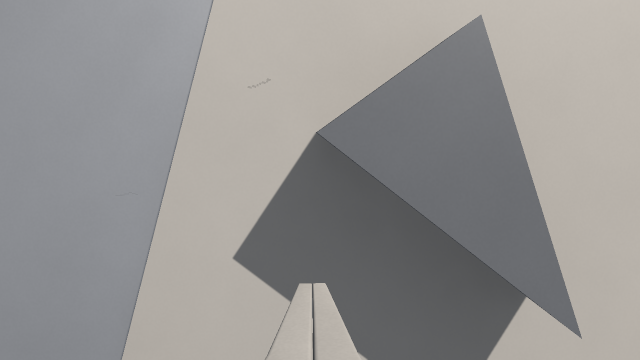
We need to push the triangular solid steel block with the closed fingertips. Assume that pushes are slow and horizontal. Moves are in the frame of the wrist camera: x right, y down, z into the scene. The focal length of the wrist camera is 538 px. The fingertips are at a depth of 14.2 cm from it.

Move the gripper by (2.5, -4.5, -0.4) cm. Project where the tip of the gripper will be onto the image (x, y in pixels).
(410, 132)

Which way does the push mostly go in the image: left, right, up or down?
up

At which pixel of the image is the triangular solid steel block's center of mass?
(444, 161)

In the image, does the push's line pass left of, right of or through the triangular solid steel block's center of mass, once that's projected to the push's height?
Left of it

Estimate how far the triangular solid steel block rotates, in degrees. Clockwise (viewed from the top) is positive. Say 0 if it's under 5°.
30

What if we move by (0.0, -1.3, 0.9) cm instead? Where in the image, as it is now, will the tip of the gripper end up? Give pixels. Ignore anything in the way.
(312, 249)

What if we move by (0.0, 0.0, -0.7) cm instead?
(312, 310)

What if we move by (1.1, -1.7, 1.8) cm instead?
(350, 233)
